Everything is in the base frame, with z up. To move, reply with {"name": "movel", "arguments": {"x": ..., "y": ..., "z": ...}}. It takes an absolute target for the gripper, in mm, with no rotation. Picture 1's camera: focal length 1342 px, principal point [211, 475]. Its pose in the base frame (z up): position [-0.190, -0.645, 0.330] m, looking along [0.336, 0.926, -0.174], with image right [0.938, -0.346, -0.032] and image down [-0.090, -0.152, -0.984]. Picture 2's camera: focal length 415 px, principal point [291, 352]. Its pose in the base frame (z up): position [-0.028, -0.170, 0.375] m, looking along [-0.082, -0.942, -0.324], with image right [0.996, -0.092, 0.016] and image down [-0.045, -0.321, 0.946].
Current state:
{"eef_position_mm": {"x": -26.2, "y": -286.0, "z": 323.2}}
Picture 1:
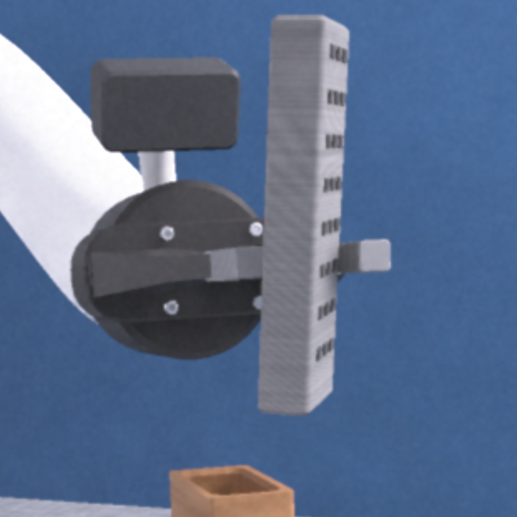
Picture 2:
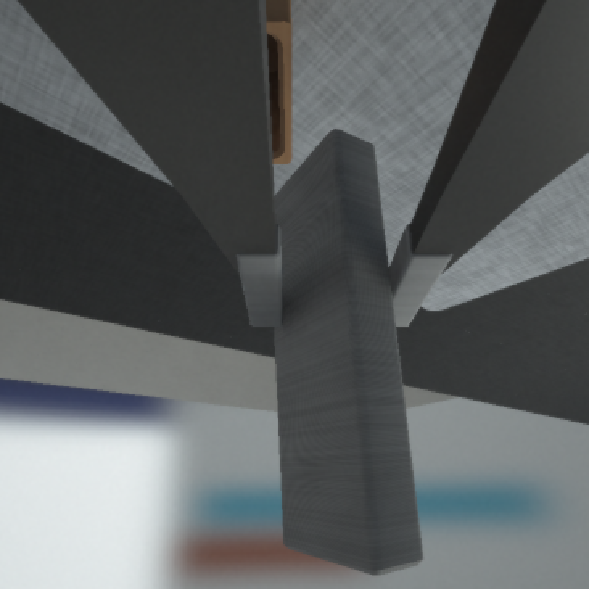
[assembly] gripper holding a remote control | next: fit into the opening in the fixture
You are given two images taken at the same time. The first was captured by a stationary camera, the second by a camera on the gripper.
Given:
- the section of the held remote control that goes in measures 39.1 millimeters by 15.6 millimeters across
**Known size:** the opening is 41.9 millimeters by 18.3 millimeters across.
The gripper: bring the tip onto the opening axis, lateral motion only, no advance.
{"name": "movel", "arguments": {"x": -46.1, "y": -279.0, "z": 323.2}}

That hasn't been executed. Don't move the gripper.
{"name": "movel", "arguments": {"x": -26.2, "y": -286.0, "z": 323.2}}
